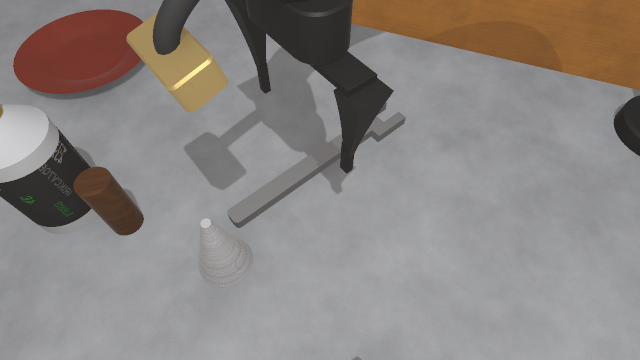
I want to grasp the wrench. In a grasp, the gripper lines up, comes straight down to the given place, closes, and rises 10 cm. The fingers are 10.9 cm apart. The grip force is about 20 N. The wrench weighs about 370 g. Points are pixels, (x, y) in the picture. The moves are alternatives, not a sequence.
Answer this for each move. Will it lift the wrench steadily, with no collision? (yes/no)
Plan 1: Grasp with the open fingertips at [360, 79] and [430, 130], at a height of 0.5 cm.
no
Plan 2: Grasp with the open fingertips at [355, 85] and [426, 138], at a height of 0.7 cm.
no
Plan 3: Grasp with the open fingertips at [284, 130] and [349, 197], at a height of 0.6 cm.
yes
